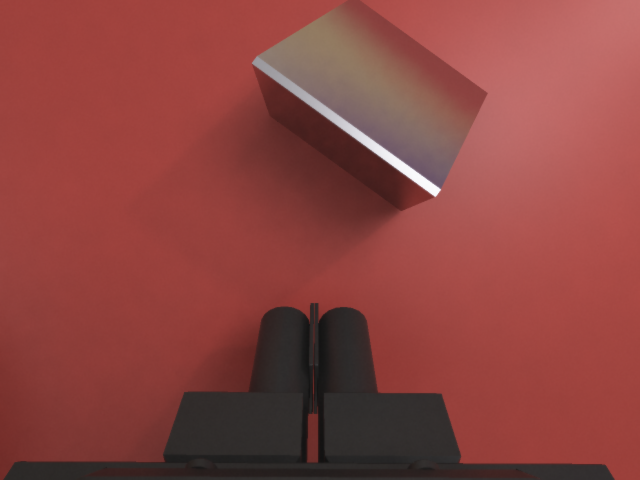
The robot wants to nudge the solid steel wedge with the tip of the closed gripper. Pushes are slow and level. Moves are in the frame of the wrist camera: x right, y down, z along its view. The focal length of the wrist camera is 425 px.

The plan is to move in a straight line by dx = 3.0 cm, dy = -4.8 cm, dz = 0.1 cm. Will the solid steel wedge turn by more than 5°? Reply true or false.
true

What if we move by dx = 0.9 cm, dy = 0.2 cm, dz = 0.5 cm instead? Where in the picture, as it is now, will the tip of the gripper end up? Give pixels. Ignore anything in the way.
[344, 330]

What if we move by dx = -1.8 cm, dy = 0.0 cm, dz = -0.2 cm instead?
[248, 328]

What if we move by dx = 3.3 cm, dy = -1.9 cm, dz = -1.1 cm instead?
[446, 259]

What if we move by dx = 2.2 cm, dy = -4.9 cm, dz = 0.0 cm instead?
[392, 149]

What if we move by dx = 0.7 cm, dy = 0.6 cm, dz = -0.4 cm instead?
[340, 351]

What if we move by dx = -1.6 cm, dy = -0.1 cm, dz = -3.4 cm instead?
[231, 357]
